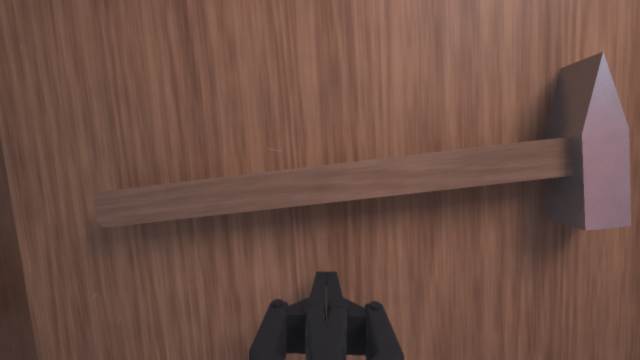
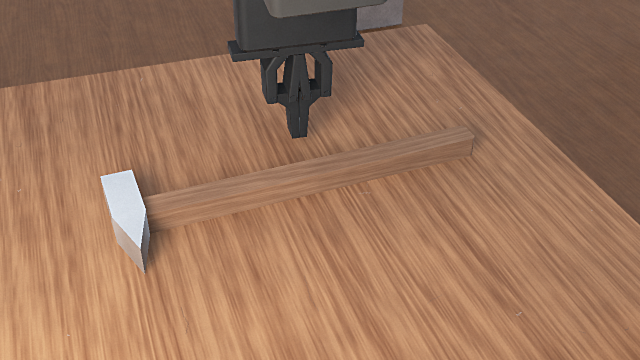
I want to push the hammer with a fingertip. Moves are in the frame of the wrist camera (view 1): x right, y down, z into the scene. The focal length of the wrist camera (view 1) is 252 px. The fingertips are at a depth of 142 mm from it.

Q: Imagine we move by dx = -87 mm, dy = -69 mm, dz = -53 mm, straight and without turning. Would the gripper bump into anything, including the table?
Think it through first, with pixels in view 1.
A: Path of the gripper's tip: [326, 285] to [82, 151]
Height above the table: 8 mm to 58 mm
Nothing is in the way.
Answer: No.
